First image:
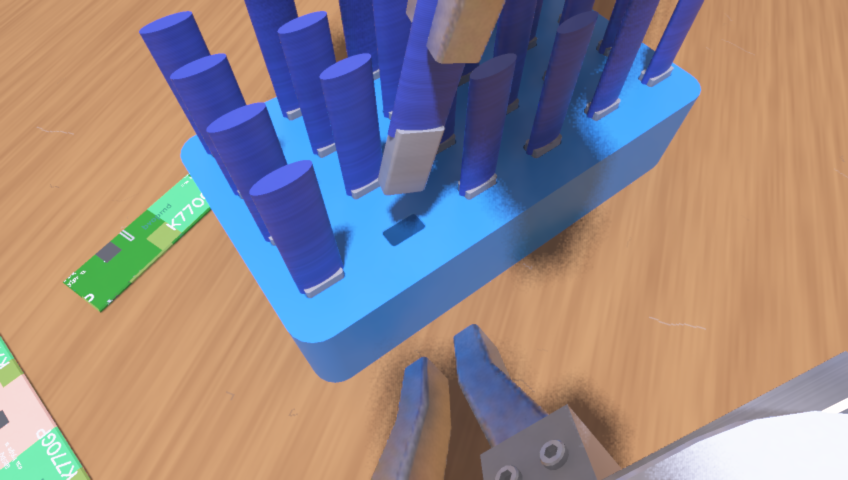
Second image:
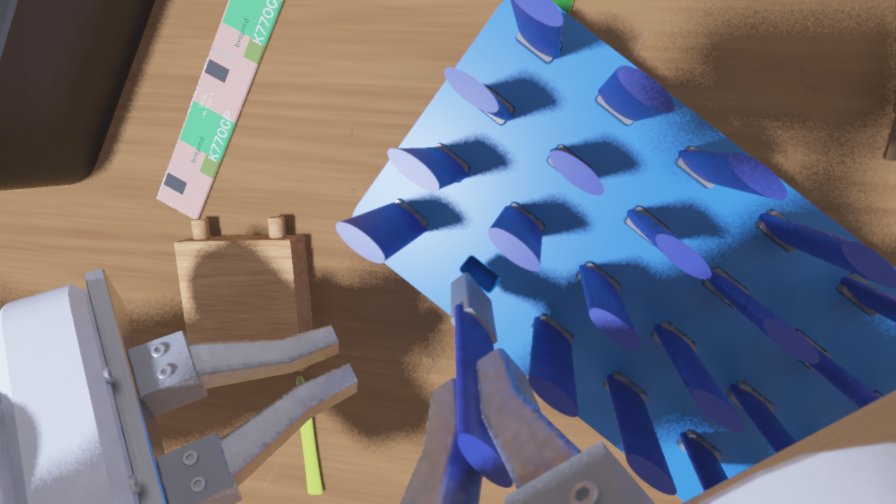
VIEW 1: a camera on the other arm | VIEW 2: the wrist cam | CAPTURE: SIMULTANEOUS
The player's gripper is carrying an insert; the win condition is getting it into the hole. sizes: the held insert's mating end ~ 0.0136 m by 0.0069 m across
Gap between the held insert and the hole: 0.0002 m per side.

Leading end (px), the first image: (401, 185)
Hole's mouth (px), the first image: (403, 229)
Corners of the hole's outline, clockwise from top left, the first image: (381, 232), (414, 212), (426, 226), (393, 246)
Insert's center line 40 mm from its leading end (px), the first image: (432, 71)
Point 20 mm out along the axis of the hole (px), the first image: (401, 194)
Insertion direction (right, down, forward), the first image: [0.01, 0.52, 0.85]
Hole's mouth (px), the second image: (480, 274)
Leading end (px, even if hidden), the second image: (471, 292)
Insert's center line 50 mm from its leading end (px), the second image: (479, 387)
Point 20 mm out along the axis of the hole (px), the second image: (472, 288)
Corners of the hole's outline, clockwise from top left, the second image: (471, 254), (501, 278), (489, 294), (458, 269)
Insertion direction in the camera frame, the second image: [0.18, -0.19, 0.97]
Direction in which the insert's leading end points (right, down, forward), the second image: [0.00, -0.37, 0.93]
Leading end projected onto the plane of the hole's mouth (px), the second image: (480, 274)
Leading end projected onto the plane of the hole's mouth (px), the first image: (404, 229)
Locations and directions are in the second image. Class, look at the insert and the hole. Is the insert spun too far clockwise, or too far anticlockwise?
clockwise
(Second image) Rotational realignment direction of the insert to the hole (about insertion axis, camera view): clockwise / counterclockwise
counterclockwise
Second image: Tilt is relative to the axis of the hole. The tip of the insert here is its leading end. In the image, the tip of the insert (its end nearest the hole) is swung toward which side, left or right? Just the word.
left
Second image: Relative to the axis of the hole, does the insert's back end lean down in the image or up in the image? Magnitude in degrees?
Down, 11°
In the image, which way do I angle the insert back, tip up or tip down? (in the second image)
Tip down
